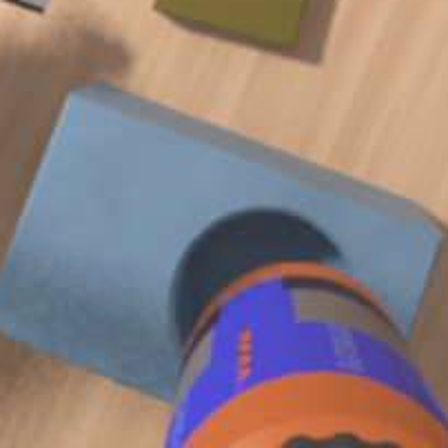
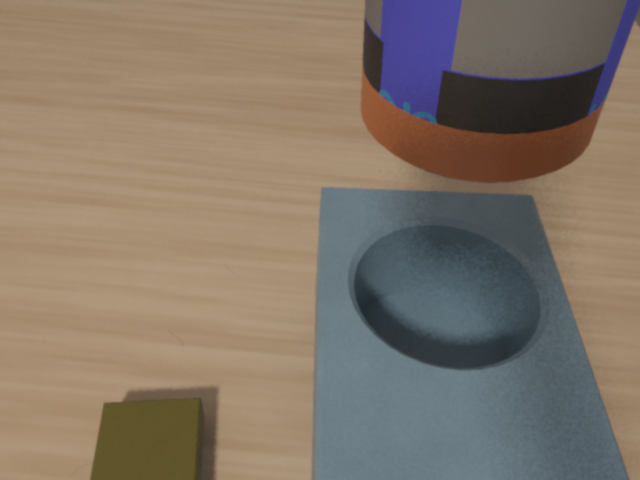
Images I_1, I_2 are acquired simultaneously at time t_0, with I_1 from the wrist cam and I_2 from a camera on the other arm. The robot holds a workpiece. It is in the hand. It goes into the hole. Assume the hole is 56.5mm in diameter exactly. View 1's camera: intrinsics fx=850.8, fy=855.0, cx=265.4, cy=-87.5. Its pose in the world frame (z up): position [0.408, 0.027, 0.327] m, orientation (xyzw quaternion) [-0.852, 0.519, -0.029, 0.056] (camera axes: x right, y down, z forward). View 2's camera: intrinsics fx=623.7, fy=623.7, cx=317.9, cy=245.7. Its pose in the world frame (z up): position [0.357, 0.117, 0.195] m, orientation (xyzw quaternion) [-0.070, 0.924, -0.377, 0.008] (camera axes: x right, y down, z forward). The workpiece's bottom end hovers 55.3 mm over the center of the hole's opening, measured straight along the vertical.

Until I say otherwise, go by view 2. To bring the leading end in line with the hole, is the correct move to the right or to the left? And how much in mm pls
5.2 mm right
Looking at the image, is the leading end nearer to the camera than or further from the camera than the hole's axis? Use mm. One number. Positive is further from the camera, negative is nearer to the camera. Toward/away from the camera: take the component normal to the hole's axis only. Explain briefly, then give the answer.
View 2: leading end at (472, 116), hole at (447, 285)
View 1: leading end at (295, 381), hole at (265, 308)
Let g be the gap along the axis, d the offset away from view 2's camera, and s the offset to the right in view 2
s ≈ -5.2 mm
In view 2 it looks 41.6 mm out along the axis: 0.68 g + 0.73 d + 0.01 s = 41.6
In view 1 it looks 7.6 mm across the axis (right is positive): 0.8 d - 0.6 s = 7.6
Solving: g = 55.2 mm, d = 5.6 mm
Final answer: 5.6
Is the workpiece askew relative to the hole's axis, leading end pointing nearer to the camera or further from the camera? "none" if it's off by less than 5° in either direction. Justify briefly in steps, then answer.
If it were straight, the workpiece would be seen about 58° from end-on
It's seen about 58° from end-on
Its rear end leans 58 - 58 = 0°
Final answer: none
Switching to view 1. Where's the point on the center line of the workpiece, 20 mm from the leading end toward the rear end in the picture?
(300, 415)
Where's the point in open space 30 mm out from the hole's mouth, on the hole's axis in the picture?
(264, 344)
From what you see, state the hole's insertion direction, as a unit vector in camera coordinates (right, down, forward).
[0.01, 0.13, 0.99]
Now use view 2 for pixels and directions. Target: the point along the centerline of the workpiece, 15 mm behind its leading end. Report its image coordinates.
(483, 60)
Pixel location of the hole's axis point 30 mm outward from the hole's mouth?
(468, 211)
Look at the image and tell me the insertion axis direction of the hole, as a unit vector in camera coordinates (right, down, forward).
[-0.04, 0.70, 0.72]
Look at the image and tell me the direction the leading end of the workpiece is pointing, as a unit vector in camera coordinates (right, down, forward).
[0.01, 0.71, 0.71]
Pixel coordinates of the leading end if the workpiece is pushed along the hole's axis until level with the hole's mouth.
(434, 267)
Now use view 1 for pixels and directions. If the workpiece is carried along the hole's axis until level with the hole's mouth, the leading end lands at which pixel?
(290, 305)
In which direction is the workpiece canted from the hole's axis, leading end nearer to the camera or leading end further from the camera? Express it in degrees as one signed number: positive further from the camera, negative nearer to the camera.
2
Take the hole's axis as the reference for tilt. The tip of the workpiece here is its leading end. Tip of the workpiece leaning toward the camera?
No
